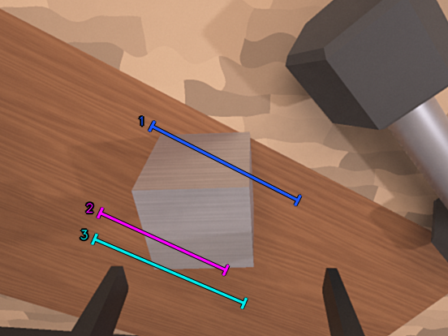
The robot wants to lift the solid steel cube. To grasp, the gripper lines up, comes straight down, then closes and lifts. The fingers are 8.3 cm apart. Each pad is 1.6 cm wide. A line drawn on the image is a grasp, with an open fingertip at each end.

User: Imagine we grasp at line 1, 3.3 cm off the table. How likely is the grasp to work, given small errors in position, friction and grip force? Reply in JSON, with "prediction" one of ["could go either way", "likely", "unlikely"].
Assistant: {"prediction": "unlikely"}
